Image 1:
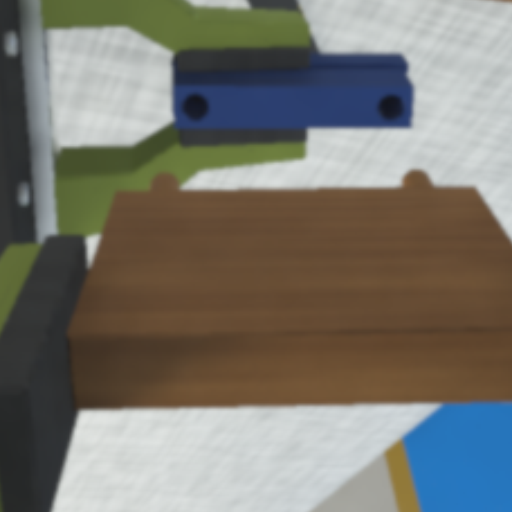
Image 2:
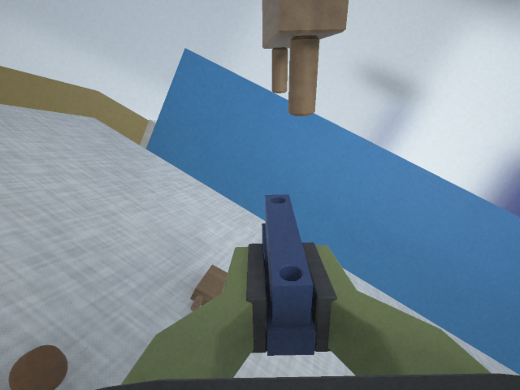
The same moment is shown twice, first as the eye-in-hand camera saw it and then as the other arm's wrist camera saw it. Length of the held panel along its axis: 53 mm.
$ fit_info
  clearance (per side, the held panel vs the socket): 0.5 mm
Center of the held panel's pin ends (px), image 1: (290, 182)
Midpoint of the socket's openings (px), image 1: (293, 107)
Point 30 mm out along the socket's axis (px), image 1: (303, 158)
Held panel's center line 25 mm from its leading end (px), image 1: (301, 251)
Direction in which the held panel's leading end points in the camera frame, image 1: [-0.02, -0.31, 0.95]
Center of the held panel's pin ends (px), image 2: (287, 100)
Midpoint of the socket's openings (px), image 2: (282, 228)
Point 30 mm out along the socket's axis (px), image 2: (284, 139)
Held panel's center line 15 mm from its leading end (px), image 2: (289, 35)
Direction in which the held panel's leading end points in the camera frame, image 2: [0.02, 0.91, 0.42]
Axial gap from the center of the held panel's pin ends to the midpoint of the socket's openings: 41.2 mm
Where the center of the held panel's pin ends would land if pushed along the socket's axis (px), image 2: (284, 233)
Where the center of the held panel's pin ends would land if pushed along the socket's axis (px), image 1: (279, 107)
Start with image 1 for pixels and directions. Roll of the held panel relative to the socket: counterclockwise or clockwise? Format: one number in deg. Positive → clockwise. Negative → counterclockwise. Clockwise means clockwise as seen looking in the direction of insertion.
-0.9
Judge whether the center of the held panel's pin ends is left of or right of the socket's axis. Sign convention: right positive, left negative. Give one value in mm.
-3.2
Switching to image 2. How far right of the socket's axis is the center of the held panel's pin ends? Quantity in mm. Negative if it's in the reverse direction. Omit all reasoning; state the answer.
0.4
